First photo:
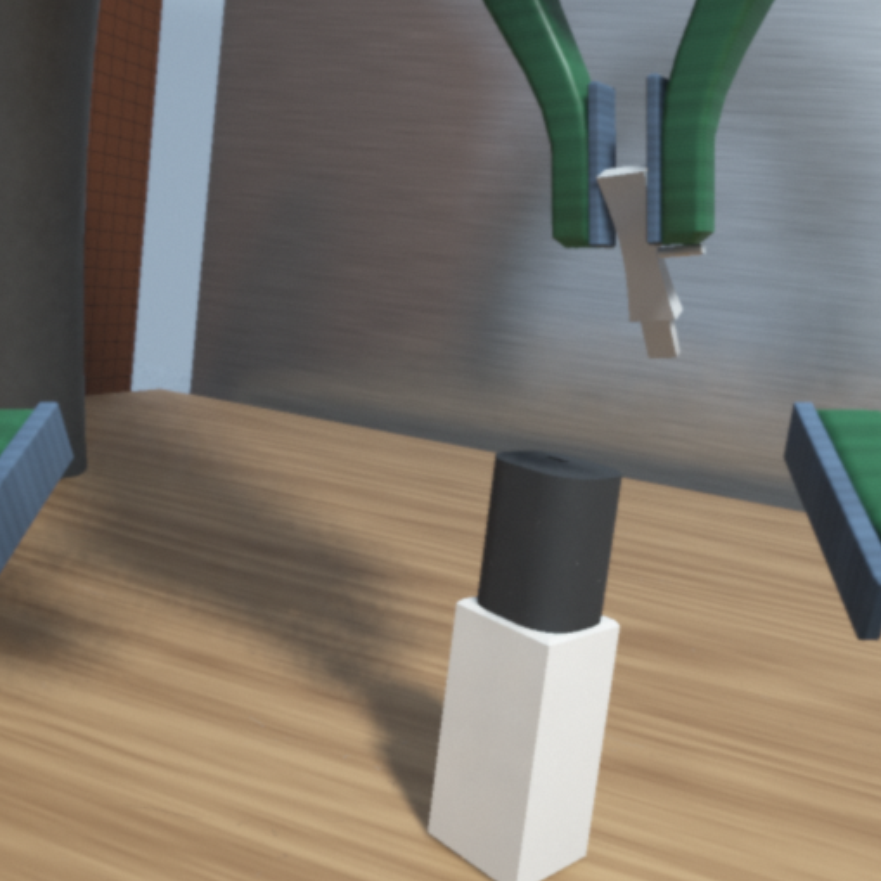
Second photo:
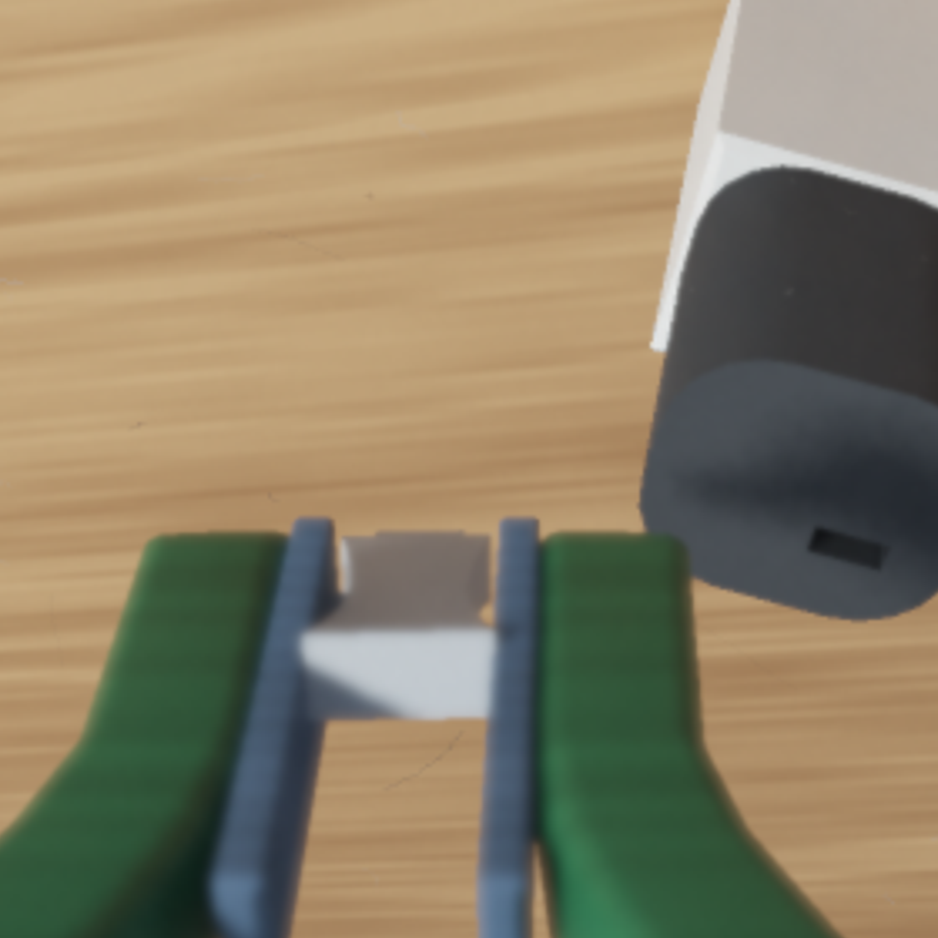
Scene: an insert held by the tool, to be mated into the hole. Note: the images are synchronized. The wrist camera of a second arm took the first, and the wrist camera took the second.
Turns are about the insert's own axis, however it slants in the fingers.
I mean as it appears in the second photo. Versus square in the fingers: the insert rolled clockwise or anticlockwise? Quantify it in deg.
1 degree anticlockwise
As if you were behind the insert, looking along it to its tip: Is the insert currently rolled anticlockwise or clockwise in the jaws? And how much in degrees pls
1 degree anticlockwise
